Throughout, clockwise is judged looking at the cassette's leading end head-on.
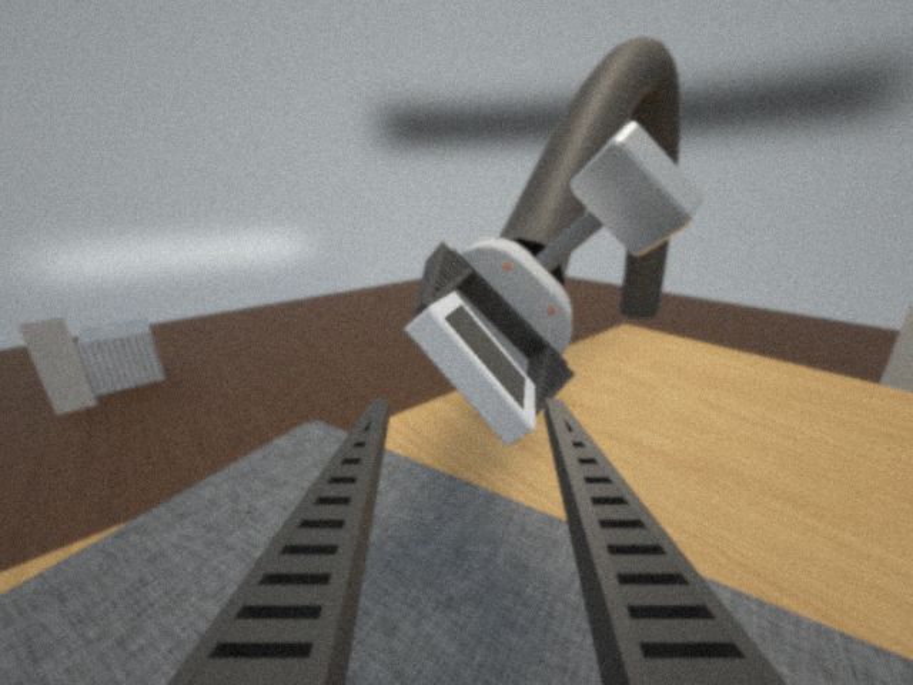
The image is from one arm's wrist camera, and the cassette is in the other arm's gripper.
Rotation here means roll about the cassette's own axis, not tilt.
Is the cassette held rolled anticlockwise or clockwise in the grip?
clockwise
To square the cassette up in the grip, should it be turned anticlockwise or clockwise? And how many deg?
anticlockwise, 4°
